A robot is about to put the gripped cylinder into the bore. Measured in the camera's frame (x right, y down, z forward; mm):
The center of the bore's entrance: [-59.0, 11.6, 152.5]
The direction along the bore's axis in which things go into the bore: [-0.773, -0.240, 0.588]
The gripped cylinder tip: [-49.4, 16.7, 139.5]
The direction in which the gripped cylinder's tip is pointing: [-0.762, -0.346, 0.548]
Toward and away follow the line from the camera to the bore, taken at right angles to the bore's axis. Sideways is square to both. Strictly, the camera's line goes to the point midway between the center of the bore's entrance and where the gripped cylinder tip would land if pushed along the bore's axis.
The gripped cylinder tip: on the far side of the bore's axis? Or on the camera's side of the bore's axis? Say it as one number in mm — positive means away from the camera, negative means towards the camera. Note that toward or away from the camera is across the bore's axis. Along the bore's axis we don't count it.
-3.4
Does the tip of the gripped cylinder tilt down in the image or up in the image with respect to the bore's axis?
Up
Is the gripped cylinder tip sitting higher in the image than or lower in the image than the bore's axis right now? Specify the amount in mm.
3.2 mm lower
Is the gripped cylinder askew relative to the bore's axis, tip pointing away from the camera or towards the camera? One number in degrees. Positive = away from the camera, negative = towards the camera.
-4
